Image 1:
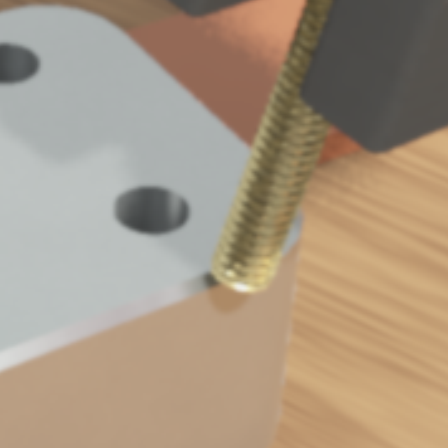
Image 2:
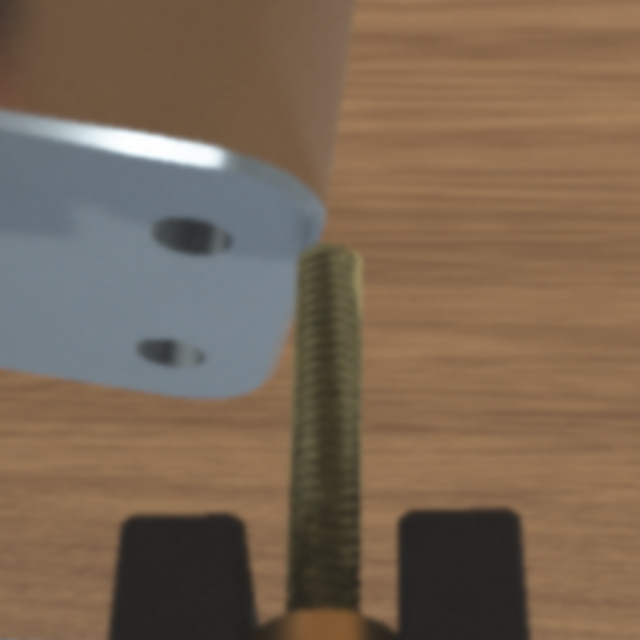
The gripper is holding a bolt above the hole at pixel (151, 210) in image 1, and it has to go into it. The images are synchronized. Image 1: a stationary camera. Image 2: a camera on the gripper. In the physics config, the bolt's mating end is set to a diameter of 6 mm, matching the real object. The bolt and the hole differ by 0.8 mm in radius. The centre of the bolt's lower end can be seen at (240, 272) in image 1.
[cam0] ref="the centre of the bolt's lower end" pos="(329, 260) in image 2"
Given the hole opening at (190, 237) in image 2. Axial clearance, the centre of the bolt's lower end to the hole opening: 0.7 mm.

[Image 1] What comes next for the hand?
Tilt the bolt's rear end 12° left and 3° towards the camera, pivoting on its leading end. Shift the bolt 8.8 mm left and 9.0 mm away from the camera. Then slide it straight in.
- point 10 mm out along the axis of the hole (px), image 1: (156, 127)
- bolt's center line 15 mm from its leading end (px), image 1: (287, 145)
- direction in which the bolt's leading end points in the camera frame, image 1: [-0.18, 0.78, 0.60]
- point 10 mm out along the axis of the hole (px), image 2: (170, 341)
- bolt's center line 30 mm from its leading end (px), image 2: (323, 584)
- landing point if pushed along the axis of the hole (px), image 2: (330, 253)
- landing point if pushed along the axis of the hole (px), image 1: (239, 278)
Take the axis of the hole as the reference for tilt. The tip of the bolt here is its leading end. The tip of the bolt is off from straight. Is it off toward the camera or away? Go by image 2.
away
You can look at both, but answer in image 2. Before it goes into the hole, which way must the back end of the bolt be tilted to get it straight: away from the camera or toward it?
The back end must be tilted 11° away from the camera.
